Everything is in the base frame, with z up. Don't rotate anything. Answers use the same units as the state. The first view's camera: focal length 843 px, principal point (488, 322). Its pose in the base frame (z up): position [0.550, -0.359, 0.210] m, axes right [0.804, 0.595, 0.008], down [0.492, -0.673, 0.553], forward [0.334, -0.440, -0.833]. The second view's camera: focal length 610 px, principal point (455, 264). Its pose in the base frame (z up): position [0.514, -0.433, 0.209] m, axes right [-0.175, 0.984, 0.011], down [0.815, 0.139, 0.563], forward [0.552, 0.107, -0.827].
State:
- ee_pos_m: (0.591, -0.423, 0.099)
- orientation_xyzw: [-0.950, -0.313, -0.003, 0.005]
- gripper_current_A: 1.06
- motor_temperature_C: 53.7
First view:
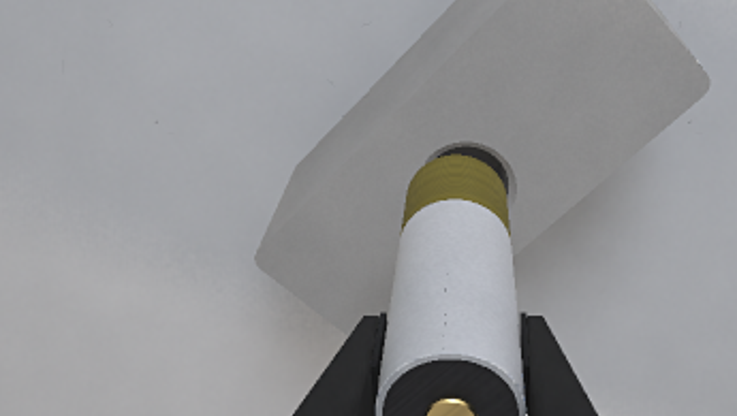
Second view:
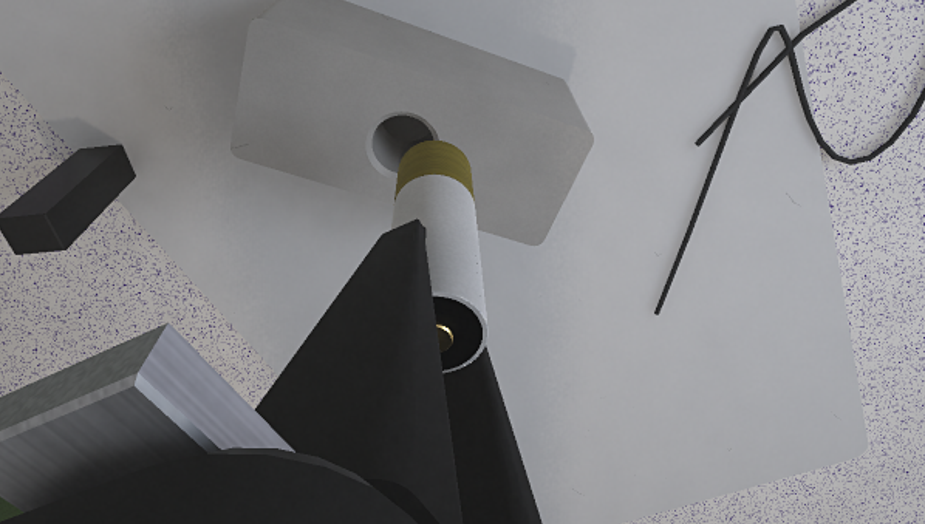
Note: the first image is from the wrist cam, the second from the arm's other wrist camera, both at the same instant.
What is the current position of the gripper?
(0.591, -0.423, 0.099)
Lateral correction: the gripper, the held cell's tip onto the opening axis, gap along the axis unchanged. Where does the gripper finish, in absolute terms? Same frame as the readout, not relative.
(0.600, -0.433, 0.099)
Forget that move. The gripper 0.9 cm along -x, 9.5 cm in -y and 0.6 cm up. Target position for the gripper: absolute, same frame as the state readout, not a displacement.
(0.582, -0.518, 0.105)
